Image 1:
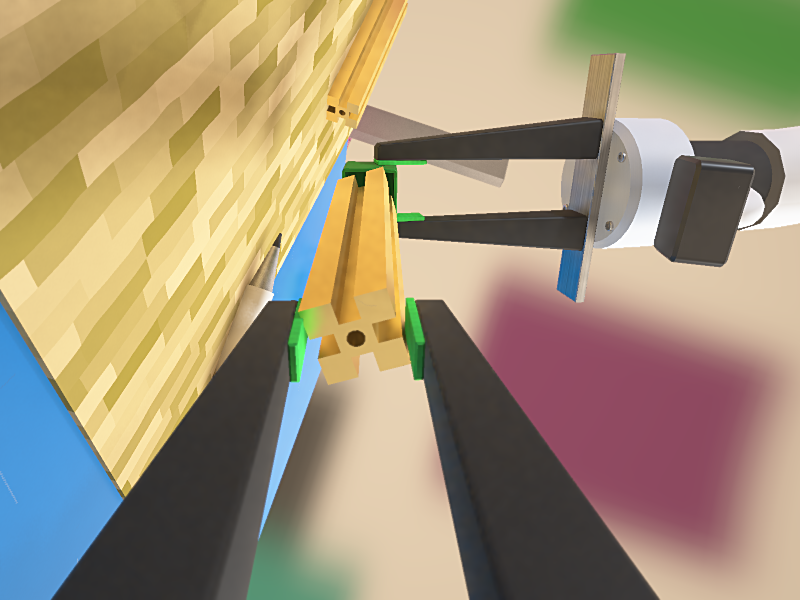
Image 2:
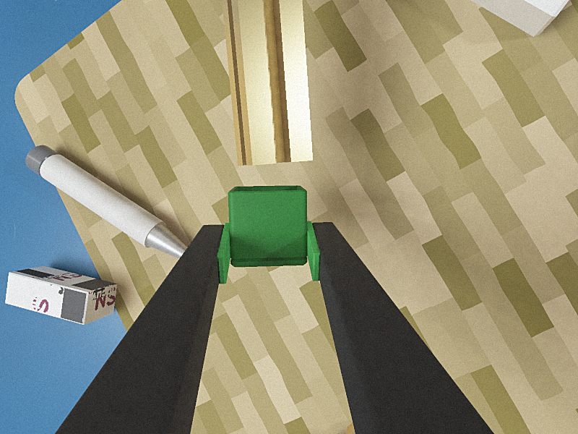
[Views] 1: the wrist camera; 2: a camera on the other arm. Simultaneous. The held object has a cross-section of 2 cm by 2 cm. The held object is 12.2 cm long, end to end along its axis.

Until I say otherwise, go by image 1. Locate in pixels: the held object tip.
(367, 195)
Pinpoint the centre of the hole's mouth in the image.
(369, 196)
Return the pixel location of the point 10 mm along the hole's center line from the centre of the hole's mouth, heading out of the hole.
(369, 201)
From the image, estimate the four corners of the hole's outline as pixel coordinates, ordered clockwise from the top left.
(345, 171), (394, 172), (393, 221), (345, 220)
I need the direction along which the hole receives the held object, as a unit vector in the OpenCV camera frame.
[-0.03, -0.38, 0.93]
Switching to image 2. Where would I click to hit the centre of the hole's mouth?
(267, 188)
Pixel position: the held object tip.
(273, 163)
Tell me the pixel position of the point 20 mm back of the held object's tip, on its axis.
(268, 101)
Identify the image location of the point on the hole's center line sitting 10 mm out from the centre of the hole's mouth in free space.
(267, 158)
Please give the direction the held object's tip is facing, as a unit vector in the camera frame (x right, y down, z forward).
[0.08, 0.98, 0.16]
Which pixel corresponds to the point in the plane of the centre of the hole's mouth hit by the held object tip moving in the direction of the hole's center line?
(274, 187)
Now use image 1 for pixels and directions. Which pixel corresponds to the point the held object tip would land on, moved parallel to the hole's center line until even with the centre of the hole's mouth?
(367, 191)
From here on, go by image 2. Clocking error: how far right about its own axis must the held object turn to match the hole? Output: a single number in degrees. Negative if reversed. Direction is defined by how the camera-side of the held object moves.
-17
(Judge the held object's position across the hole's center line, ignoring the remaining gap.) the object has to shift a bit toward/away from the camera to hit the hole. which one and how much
toward, 1 mm
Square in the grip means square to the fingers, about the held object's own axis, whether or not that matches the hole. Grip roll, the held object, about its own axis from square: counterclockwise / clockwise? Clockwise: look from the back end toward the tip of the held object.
Counterclockwise
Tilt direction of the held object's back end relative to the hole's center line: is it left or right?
Left
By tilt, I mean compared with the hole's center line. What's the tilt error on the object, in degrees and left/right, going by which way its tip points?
4° right
